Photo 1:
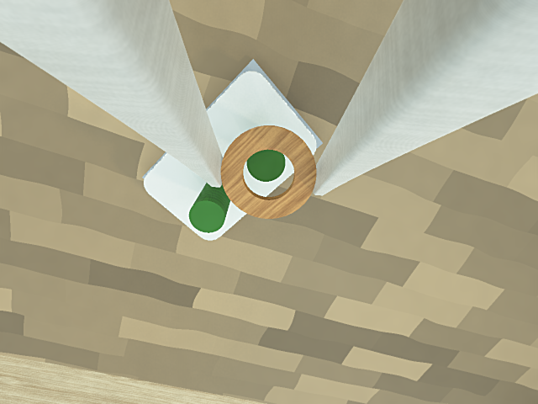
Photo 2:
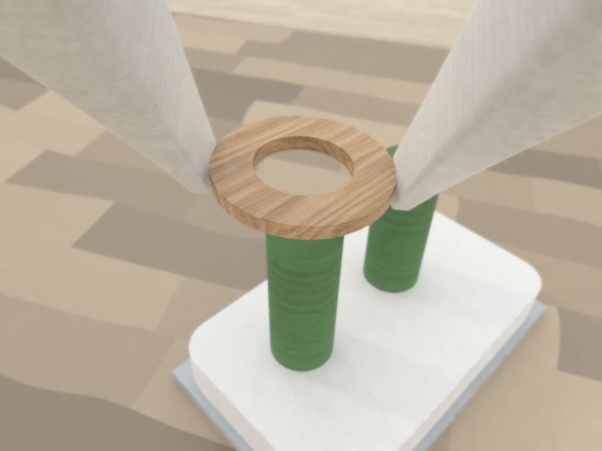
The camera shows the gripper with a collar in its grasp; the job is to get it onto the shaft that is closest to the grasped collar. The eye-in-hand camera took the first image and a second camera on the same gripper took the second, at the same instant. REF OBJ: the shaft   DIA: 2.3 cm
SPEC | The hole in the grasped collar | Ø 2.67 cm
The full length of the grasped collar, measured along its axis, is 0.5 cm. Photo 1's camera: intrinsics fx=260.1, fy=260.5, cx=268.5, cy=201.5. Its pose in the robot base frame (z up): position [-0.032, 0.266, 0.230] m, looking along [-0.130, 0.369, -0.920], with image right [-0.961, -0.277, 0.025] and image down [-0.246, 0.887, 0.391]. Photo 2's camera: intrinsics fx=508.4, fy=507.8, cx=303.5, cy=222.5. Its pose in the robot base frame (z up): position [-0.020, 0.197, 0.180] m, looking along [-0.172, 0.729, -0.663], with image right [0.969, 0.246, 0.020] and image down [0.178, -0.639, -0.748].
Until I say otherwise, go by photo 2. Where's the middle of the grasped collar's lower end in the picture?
(302, 177)
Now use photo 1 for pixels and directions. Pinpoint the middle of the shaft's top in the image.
(266, 163)
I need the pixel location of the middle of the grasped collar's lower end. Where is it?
(268, 173)
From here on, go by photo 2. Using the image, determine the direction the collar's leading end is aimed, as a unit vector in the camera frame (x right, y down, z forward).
[-0.07, 0.74, 0.67]
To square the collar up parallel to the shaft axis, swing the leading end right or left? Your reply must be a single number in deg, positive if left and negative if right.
-3
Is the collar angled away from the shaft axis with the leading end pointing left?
yes
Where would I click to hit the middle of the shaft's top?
(305, 231)
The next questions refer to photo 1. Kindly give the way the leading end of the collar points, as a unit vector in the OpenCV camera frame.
[0.02, -0.39, 0.92]
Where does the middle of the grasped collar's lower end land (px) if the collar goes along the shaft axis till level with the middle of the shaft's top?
(267, 163)
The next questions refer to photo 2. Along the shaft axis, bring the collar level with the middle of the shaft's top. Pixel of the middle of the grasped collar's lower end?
(301, 231)
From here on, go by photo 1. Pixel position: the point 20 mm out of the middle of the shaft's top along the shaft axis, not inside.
(266, 173)
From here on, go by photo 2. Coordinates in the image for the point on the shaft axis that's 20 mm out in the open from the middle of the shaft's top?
(306, 176)
